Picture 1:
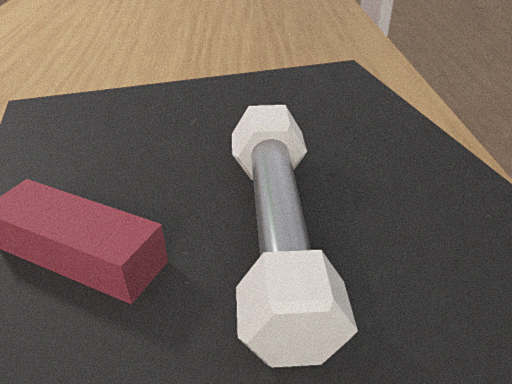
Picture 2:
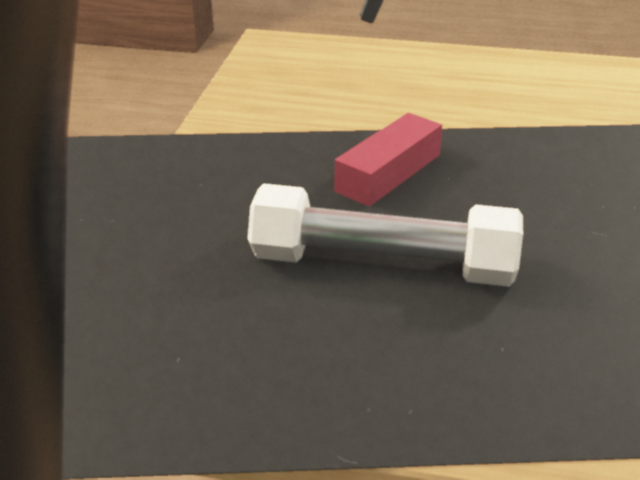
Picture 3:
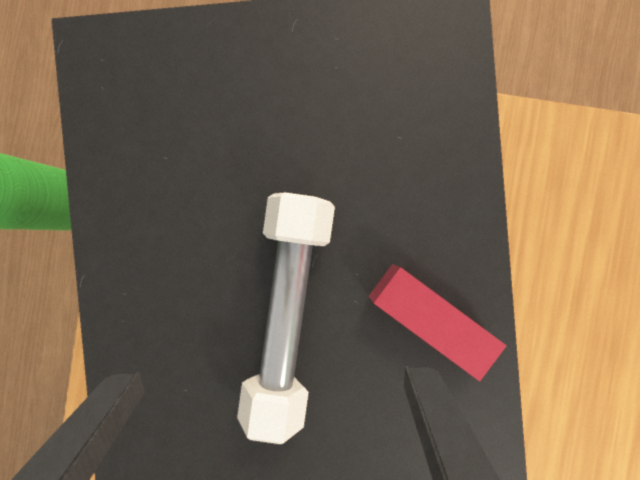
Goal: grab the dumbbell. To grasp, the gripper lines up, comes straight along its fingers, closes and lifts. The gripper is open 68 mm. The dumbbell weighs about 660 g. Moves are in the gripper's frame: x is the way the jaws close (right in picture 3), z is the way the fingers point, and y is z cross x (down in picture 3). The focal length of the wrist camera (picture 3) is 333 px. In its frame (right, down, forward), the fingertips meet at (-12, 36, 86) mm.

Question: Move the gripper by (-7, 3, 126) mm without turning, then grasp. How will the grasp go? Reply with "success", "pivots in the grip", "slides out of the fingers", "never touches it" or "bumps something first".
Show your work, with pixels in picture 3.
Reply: Open fingertips: (233, 232) and (344, 229)
Their height above the table: 48 mm
Way in: clear.
Between the pads: nothing. They close 6 mm short of it.
Answer: never touches it

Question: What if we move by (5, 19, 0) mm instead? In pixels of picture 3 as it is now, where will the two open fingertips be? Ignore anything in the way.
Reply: (175, 434) and (418, 429)

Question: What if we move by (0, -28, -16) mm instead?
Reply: (66, 327) and (435, 319)

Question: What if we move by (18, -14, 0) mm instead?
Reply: (202, 336) and (480, 330)
